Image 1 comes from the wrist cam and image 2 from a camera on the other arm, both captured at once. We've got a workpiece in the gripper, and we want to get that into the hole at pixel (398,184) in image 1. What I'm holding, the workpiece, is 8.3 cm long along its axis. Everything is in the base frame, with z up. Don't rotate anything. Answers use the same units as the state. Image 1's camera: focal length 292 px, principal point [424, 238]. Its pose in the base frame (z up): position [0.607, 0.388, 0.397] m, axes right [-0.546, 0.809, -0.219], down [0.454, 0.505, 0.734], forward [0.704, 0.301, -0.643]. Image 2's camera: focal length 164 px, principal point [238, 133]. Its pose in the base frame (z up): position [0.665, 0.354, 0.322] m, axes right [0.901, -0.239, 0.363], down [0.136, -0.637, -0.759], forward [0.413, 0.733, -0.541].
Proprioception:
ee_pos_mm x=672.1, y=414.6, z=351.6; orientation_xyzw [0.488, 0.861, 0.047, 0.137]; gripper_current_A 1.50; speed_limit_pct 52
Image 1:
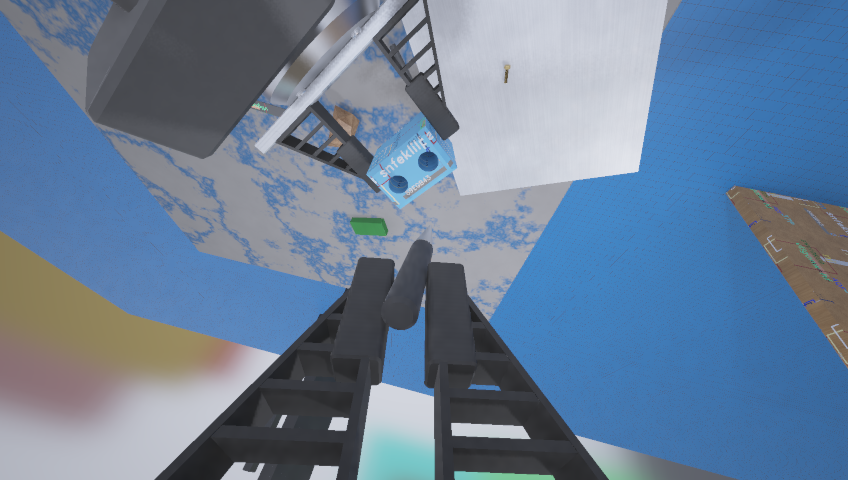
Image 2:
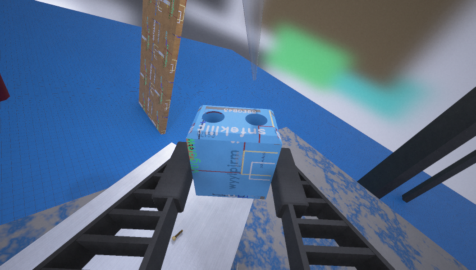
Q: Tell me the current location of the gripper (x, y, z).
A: x=672.1, y=414.6, z=351.6
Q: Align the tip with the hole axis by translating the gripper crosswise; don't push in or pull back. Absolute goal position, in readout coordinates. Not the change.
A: x=666.4, y=391.7, z=350.7
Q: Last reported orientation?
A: [0.488, 0.861, 0.047, 0.137]
